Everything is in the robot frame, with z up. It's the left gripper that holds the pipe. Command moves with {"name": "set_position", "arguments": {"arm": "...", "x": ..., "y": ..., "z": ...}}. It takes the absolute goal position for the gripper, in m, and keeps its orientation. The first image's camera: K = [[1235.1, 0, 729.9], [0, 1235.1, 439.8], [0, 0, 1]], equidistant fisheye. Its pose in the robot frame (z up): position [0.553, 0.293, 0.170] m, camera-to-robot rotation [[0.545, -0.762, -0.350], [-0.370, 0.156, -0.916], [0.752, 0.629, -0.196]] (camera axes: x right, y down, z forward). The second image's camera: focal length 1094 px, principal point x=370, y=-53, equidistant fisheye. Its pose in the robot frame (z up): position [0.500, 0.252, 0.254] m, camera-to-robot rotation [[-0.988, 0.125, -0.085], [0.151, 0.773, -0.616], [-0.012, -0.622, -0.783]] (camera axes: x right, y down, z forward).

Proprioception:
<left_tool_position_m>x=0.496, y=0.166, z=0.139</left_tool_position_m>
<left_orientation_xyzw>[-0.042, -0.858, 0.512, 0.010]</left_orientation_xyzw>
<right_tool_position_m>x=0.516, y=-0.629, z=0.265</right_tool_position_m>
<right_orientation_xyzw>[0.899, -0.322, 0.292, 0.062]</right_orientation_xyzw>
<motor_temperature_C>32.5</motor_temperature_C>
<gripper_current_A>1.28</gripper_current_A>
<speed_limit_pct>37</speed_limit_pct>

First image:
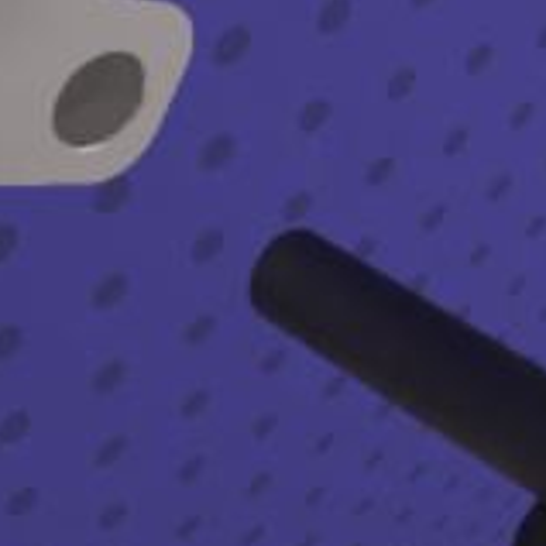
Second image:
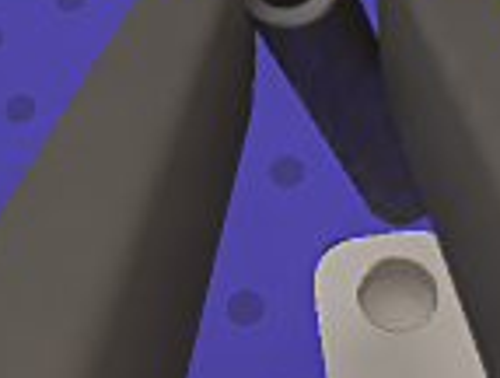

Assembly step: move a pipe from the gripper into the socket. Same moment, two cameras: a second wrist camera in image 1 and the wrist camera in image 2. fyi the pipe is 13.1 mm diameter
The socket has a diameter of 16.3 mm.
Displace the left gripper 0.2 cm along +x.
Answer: {"name": "set_position", "arguments": {"arm": "left", "x": 0.498, "y": 0.166, "z": 0.139}}

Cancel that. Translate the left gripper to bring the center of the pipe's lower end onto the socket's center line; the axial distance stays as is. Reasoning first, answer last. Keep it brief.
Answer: Now at x=0.496, y=0.166, z=0.139
Move by x=0.001, y=0.003, z=0.000
x: 0.496 + 0.001 = 0.497
y: 0.166 + 0.003 = 0.169
z: 0.139 + 0.000 = 0.139
Answer: {"name": "set_position", "arguments": {"arm": "left", "x": 0.497, "y": 0.169, "z": 0.139}}
